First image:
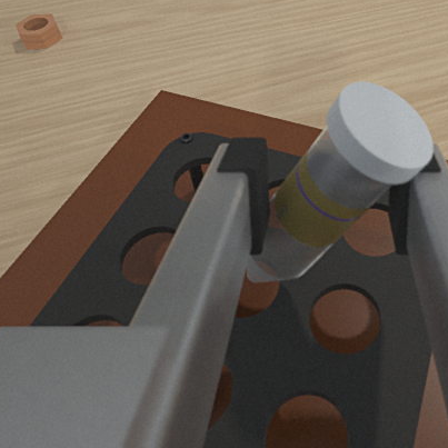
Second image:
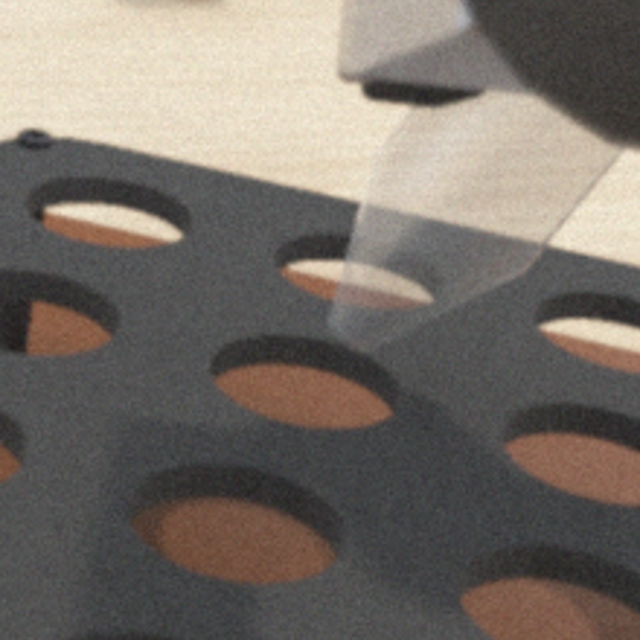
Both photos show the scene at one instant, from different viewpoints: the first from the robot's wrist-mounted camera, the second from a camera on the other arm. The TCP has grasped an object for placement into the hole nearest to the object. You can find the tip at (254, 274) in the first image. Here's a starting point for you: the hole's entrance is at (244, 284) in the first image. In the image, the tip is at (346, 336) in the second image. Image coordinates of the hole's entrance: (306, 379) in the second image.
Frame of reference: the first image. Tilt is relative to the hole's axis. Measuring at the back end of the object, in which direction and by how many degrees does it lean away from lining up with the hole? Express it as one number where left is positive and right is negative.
-28°
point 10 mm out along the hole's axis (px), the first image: (240, 266)
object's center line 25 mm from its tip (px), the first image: (294, 229)
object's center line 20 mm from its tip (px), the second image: (470, 186)
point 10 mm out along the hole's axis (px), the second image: (321, 291)
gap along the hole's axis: 5.2 mm
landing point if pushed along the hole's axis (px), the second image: (338, 382)
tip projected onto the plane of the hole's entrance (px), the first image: (256, 284)
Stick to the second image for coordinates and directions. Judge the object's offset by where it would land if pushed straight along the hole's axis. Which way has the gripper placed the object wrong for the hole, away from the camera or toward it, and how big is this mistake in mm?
Away from the camera, 0.7 mm.
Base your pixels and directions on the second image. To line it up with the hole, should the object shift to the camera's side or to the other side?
the camera's side
